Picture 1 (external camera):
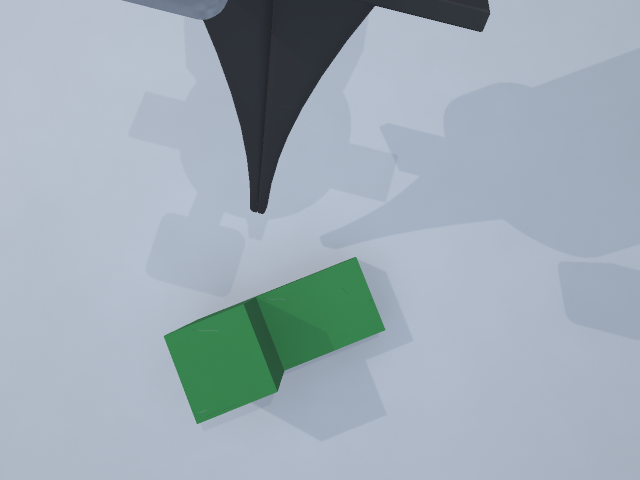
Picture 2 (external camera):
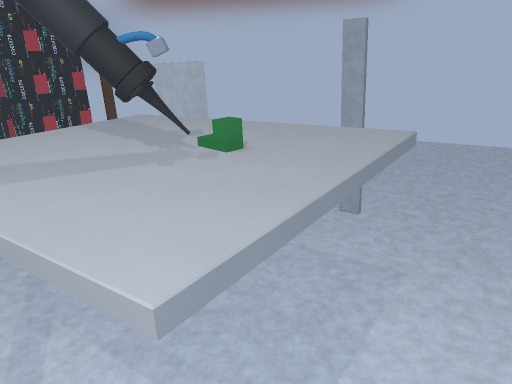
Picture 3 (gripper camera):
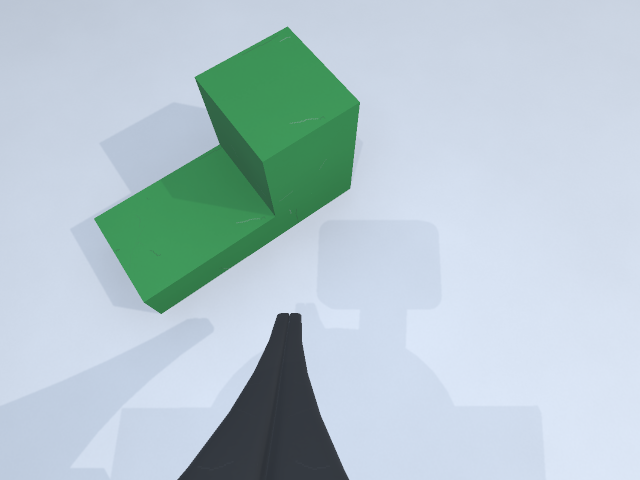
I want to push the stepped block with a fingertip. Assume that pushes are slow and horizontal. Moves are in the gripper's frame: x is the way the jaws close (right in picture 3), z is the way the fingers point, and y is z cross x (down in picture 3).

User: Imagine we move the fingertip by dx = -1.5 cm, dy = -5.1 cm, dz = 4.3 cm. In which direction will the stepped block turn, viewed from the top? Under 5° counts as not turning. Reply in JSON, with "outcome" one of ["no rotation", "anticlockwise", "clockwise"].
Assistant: {"outcome": "anticlockwise"}

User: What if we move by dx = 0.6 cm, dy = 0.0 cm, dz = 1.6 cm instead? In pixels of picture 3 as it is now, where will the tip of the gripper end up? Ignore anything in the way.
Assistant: (310, 295)

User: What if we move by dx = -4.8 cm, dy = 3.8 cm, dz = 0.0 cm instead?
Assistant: (144, 425)

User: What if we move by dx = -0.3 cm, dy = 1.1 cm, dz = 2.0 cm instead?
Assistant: (284, 320)

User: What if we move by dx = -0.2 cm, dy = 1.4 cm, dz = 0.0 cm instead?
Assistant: (284, 360)

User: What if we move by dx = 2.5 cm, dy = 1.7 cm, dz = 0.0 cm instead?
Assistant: (371, 366)
